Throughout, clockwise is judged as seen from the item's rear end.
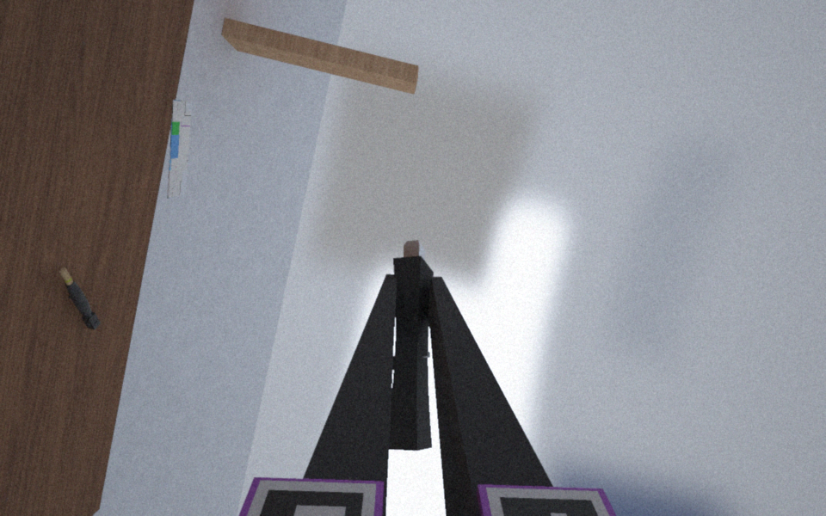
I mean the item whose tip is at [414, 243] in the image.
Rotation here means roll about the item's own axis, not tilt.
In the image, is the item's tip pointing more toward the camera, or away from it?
Away

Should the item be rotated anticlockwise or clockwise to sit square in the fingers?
Clockwise
